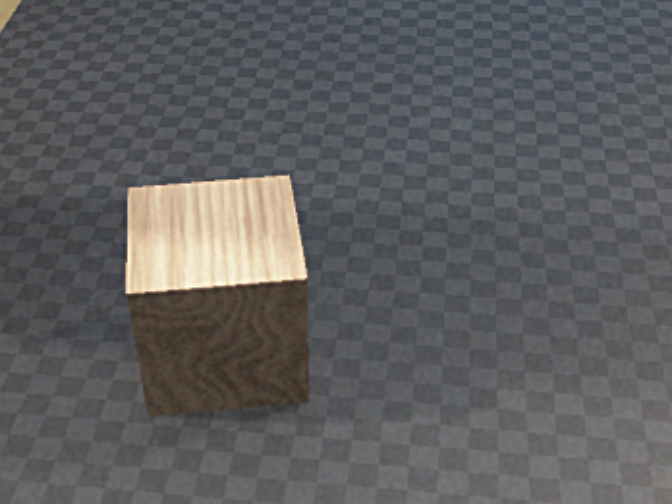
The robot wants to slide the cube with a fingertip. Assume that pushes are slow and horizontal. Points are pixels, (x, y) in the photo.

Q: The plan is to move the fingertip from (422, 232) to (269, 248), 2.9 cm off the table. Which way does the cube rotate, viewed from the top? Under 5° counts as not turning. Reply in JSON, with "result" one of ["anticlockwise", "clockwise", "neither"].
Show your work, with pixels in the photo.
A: In the photo, it goes mostly left.
The center of mass is at (218, 295). Projected to the push's height, it's at (218, 287).
The push's line passes above the center of mass.
Pushing left, above the center of mass, turns it counterclockwise.
Answer: {"result": "anticlockwise"}
